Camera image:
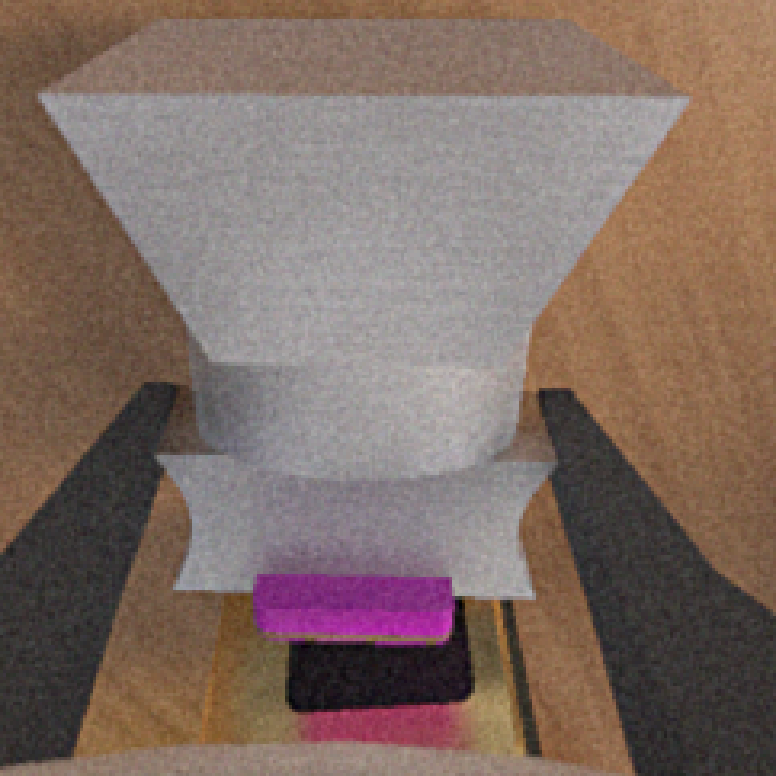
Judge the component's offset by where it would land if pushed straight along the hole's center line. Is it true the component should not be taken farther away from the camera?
Yes
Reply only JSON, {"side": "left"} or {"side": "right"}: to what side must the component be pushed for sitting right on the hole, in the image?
{"side": "right"}
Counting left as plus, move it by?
-2.2 mm
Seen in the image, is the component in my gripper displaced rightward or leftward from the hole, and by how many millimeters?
Leftward, 2.2 mm
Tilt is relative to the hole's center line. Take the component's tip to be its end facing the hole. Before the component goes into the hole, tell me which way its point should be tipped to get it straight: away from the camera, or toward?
Away
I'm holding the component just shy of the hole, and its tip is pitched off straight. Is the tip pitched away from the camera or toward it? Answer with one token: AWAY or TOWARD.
TOWARD
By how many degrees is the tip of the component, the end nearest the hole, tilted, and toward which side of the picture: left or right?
9.2° to the left
